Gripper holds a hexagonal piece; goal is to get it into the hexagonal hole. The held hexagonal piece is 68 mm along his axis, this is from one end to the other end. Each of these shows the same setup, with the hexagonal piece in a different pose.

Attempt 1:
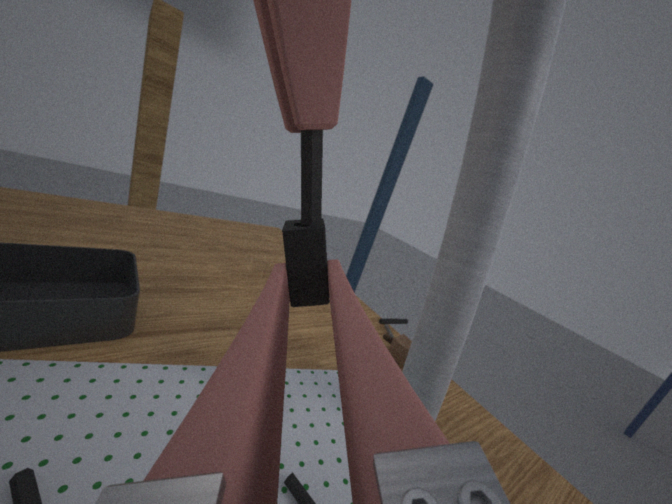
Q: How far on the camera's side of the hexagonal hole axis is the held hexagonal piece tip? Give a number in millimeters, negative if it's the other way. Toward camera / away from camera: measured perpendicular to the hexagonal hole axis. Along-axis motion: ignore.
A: 2.1
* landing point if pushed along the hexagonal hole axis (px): (311, 224)

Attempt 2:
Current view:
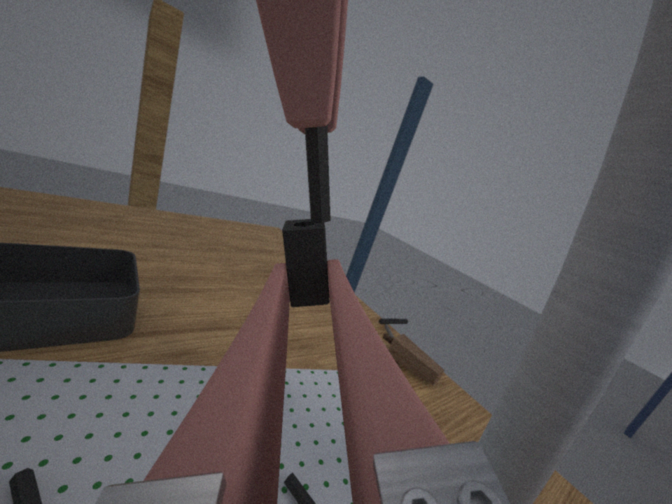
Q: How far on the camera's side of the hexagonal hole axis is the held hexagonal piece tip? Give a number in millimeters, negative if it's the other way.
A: -3.4
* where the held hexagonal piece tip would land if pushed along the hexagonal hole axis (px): (320, 221)

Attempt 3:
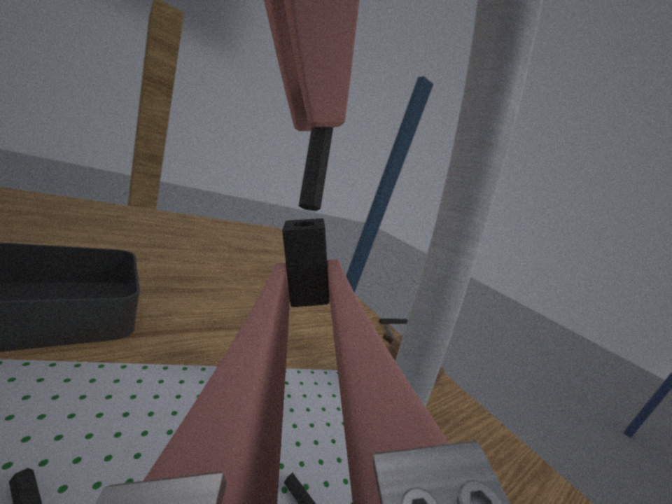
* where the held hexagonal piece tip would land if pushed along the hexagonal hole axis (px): (310, 223)

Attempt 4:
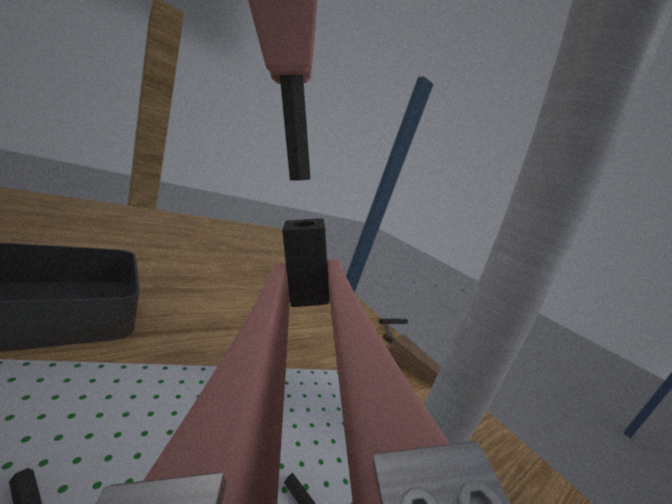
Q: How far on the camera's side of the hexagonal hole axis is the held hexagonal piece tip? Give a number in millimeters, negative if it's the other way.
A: 0.0
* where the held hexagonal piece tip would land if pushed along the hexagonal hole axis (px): (304, 224)

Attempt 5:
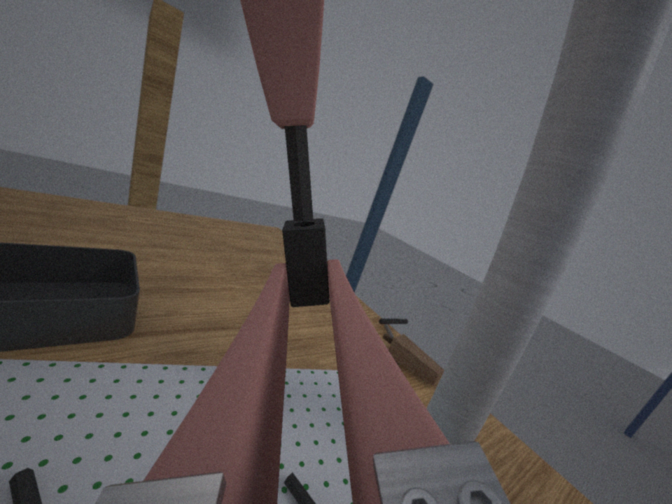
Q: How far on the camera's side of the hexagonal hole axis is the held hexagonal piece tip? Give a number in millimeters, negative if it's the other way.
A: -0.1
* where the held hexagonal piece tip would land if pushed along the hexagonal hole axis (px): (304, 224)

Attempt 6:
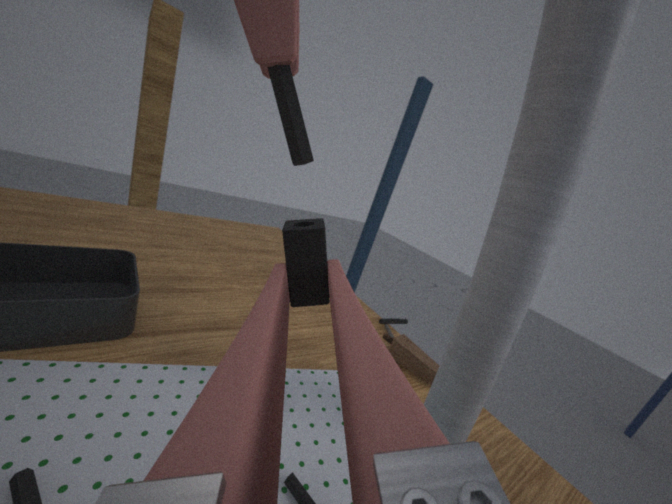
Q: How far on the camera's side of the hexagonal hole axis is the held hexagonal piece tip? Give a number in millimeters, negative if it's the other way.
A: 0.8
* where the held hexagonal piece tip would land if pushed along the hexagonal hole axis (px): (308, 224)
